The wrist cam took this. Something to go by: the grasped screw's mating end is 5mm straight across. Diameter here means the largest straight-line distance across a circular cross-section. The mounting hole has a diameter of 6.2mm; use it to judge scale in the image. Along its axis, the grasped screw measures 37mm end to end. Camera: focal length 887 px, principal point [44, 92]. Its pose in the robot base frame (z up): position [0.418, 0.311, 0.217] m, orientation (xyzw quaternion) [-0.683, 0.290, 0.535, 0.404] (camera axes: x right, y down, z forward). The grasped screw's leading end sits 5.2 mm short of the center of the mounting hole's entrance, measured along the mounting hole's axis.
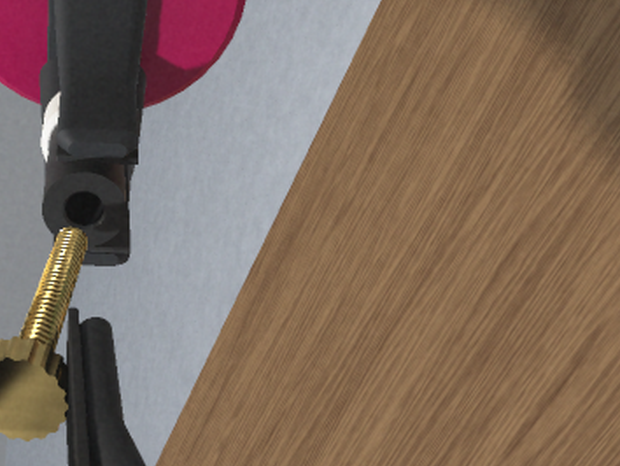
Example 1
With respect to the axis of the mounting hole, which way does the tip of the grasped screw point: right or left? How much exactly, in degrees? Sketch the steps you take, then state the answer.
Tip at [72, 239]
30 mm back along its center line: [30, 364]
If it were straight, that would be at [67, 368]
The difference has a component of 37.2 px left
At about 8.11 px/mm, that's 37.2 / 8.11 = 4.6 mm
Its rear end leans asin(4.6 / 30) = 9° that way, so its tip points right
Final answer: 9° right

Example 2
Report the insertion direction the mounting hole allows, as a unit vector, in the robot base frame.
[-0.14, 0.99, -0.05]

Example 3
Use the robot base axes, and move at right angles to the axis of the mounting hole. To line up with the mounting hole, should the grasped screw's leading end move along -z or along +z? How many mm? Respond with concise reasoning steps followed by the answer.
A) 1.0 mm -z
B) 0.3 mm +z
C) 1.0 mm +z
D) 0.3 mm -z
Move right ≈ 1.6 mm, along [0.25, -0.02, -0.97]
Move farther from the camera ≈ -2.3 mm, along [-0.96, -0.15, -0.25]
z: 1.6 × -0.97 + -2.3 × -0.25 = -1.0 mm
Final answer: A

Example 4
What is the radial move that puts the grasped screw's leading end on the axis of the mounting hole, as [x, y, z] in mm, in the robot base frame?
[2.6, 0.3, -1.0]

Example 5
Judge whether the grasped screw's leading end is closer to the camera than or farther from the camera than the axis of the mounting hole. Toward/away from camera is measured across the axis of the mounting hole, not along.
Farther

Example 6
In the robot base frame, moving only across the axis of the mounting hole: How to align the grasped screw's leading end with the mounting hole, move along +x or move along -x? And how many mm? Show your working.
Move right ≈ 1.6 mm, along [0.25, -0.02, -0.97]
Move farther from the camera ≈ -2.3 mm, along [-0.96, -0.15, -0.25]
x: 1.6 × 0.25 + -2.3 × -0.96 = 2.6 mm
Final answer: 2.6 mm +x
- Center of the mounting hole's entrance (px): [84, 210]
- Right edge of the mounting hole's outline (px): [103, 211]
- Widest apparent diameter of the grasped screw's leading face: 31 px
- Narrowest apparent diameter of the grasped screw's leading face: 27 px
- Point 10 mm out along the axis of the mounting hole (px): [83, 243]
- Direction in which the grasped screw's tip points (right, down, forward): [0.21, -0.36, 0.91]
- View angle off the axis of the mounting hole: 30°
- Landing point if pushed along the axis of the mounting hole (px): [73, 222]
